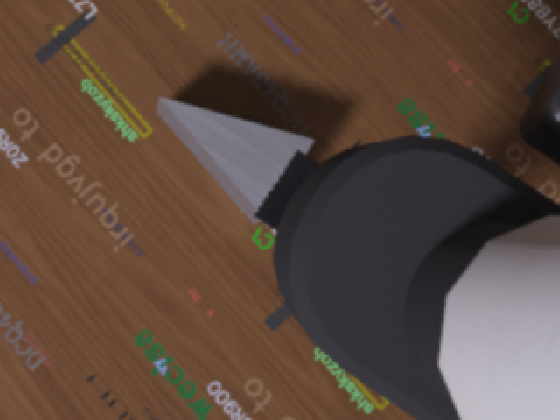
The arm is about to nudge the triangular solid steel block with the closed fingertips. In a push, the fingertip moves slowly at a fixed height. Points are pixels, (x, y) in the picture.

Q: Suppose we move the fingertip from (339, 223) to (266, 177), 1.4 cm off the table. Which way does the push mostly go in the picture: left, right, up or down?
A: left

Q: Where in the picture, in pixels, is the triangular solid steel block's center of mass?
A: (241, 157)

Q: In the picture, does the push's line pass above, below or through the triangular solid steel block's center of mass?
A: Through it

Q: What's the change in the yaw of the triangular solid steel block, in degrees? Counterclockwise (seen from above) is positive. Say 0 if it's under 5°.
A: 0
